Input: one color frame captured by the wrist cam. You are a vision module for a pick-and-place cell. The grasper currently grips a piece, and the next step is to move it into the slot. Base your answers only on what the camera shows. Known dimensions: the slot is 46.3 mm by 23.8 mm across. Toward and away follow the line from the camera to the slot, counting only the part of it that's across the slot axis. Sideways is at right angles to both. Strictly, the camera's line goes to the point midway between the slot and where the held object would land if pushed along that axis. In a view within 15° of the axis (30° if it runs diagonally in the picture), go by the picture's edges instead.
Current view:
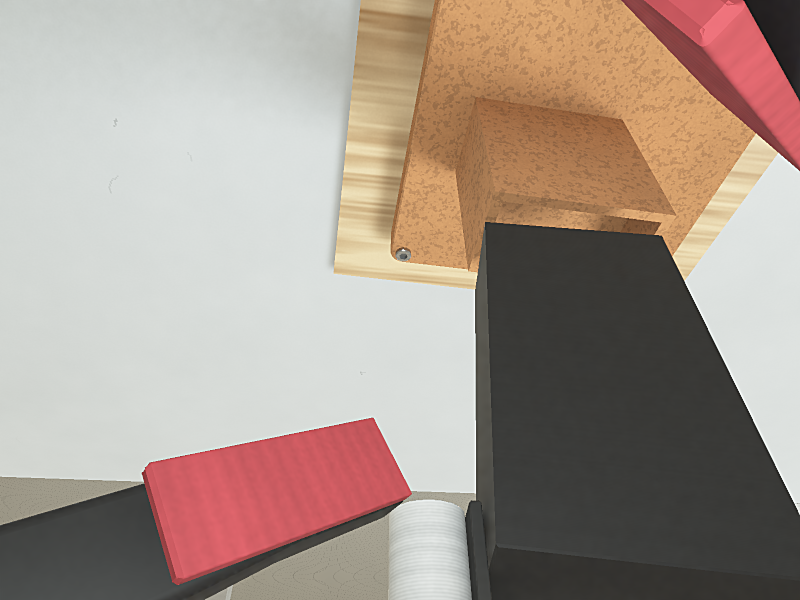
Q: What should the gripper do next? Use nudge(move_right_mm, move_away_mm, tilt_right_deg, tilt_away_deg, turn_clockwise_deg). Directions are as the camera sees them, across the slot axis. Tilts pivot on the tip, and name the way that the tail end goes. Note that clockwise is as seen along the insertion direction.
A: nudge(2.8, 3.7, 2, 9, 8)

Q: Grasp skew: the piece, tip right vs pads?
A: Yes

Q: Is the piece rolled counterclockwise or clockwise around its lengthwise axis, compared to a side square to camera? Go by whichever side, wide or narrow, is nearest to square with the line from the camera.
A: Clockwise
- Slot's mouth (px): (567, 244)
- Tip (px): (563, 263)
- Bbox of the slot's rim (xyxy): [479, 201, 661, 282]
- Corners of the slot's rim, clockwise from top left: (502, 201), (661, 222), (624, 282), (479, 265)
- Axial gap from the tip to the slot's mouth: 0.011 m
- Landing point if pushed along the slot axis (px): (555, 239)
